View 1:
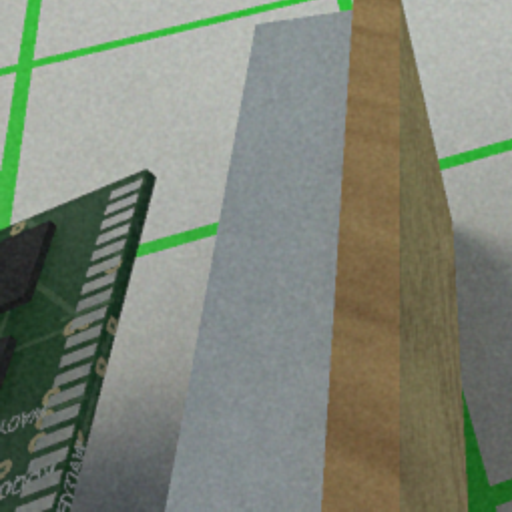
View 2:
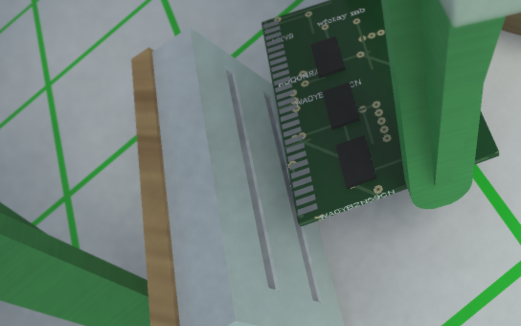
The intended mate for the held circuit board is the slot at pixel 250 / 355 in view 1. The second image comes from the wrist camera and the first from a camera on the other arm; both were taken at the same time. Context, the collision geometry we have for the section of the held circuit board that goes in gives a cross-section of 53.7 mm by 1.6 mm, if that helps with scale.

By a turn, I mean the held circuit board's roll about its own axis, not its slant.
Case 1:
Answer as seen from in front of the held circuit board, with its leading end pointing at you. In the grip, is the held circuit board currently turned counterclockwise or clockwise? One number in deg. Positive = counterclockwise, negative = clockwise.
-2
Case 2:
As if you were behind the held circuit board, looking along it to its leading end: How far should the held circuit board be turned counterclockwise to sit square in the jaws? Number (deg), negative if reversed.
-2
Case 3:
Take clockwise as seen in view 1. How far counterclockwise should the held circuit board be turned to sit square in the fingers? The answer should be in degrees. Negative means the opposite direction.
2
